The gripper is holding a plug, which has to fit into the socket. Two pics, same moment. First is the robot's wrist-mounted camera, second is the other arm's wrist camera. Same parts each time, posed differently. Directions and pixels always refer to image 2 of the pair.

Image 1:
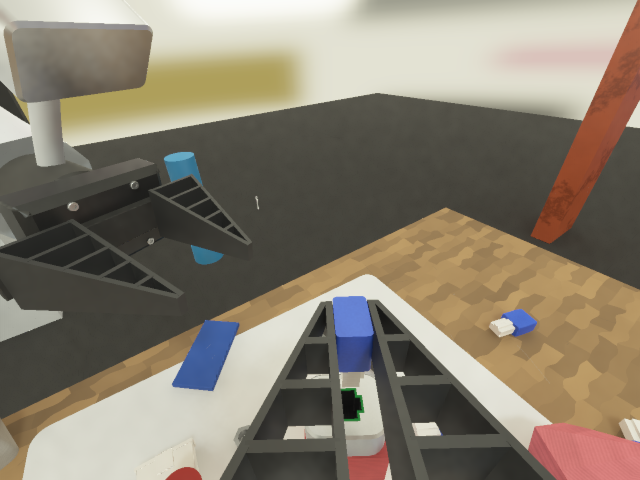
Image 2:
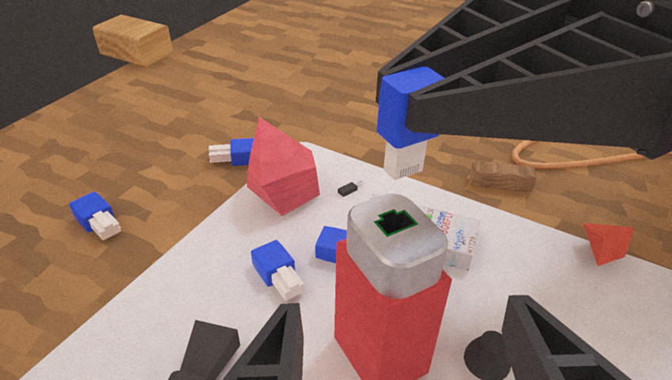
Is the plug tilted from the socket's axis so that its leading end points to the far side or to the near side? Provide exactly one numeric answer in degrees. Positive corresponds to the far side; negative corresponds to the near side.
0
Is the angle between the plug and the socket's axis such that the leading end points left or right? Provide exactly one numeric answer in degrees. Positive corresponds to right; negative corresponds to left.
0
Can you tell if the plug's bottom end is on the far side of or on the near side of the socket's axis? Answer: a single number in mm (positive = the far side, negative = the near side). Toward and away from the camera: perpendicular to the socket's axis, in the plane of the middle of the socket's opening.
0
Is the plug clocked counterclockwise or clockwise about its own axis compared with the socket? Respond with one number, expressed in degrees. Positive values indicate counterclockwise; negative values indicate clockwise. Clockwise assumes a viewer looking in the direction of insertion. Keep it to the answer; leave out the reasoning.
0
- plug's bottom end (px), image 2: (402, 170)

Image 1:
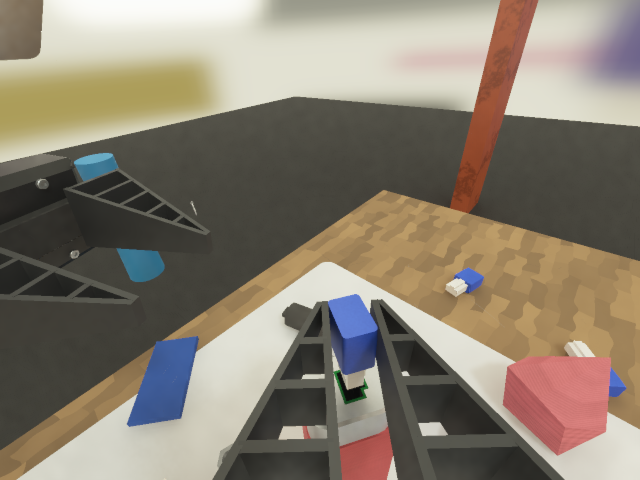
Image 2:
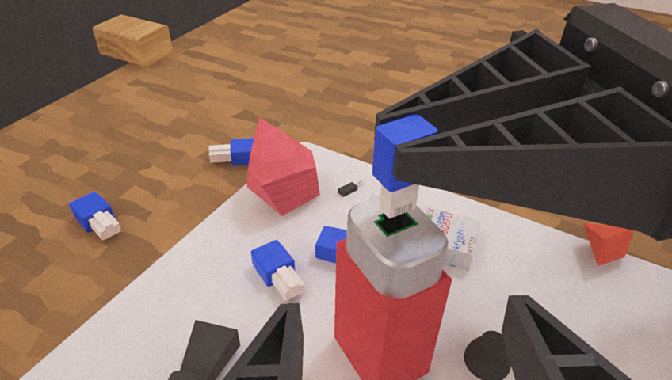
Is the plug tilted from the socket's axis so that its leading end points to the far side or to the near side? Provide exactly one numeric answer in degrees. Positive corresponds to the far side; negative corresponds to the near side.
1
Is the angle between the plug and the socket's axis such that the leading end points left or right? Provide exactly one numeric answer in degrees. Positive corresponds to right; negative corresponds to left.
0
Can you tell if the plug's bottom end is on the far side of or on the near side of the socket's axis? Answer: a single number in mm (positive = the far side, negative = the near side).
0
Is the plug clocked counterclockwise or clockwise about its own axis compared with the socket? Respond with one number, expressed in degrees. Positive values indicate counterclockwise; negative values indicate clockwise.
0
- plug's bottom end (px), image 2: (397, 208)

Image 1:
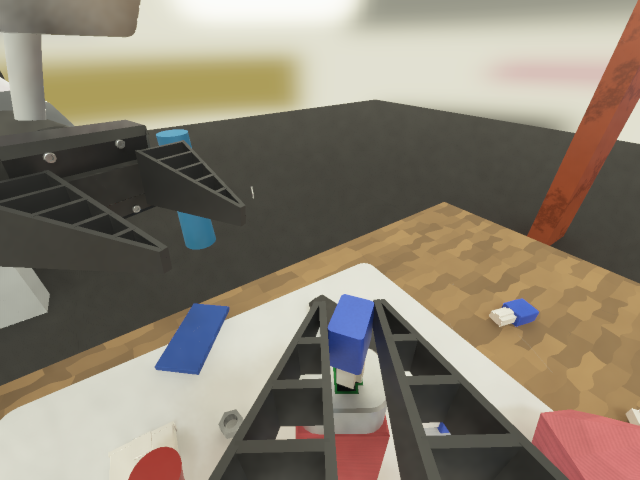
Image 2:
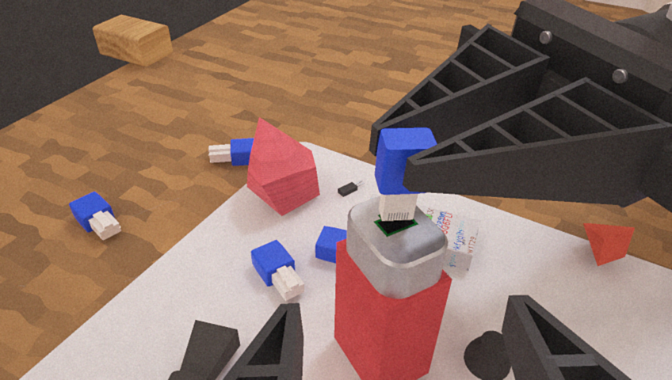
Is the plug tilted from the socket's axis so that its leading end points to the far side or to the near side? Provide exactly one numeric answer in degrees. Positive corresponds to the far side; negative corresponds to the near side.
1
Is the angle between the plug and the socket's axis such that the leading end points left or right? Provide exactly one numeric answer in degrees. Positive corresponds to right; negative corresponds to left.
-2
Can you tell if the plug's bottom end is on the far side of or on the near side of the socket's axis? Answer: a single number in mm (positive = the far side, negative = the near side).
1
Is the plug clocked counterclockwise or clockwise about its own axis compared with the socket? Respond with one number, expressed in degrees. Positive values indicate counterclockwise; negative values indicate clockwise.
-22
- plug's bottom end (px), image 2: (395, 214)

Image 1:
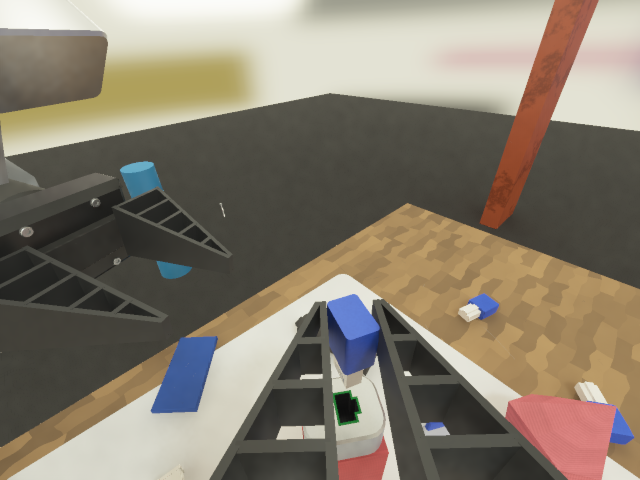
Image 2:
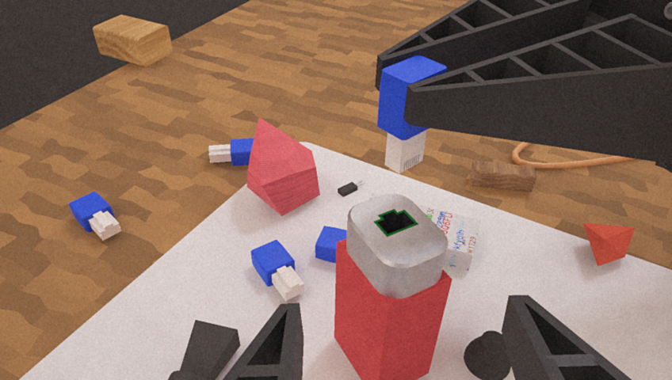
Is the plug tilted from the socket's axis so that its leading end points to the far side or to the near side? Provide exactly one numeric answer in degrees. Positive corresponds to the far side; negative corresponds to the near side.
-1
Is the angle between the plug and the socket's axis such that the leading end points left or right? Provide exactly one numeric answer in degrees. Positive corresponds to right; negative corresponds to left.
1
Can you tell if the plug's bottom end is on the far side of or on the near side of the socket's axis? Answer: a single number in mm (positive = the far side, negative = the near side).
0
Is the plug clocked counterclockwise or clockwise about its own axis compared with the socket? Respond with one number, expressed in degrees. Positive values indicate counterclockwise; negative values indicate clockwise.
12
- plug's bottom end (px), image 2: (403, 163)

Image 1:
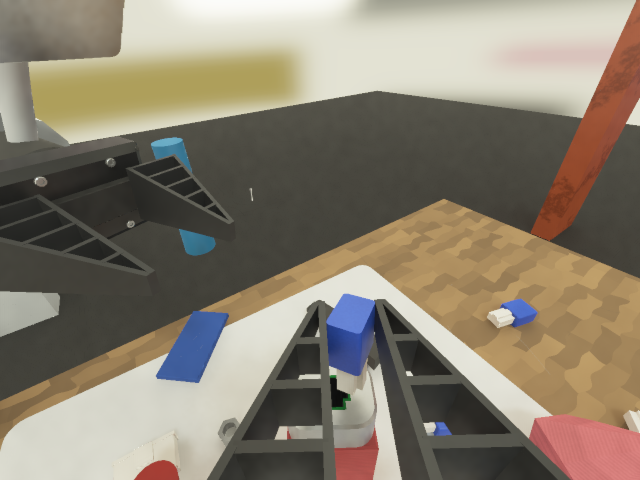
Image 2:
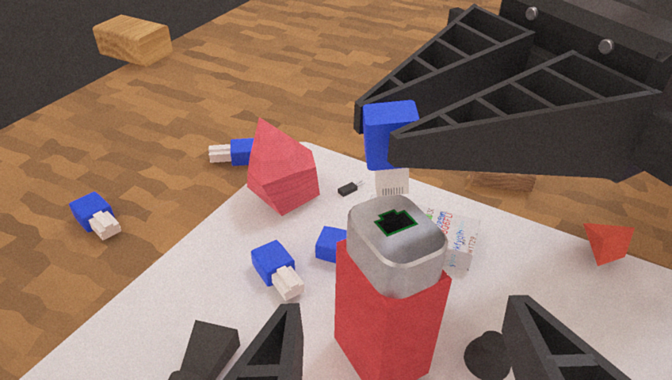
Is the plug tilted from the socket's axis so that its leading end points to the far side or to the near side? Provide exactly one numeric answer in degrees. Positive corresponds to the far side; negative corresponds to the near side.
5
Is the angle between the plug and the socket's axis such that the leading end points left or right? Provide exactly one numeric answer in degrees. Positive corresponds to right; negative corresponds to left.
5
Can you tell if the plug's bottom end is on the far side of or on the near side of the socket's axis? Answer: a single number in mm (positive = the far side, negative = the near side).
6
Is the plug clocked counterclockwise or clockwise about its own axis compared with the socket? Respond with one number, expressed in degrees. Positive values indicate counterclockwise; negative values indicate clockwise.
-27
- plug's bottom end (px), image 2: (391, 189)
